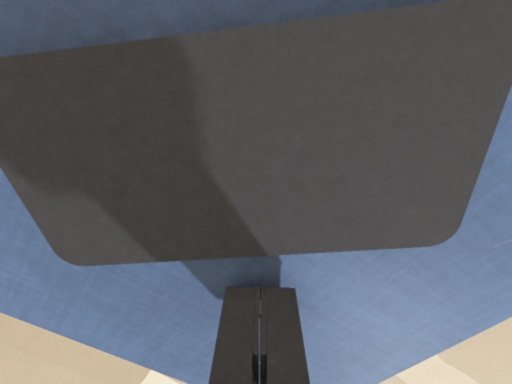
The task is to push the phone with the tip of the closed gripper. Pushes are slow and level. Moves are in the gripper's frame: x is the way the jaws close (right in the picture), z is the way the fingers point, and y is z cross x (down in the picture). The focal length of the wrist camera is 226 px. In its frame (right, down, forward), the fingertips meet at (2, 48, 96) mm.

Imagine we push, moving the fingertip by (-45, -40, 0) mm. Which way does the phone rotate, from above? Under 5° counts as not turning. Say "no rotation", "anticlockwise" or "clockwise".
clockwise
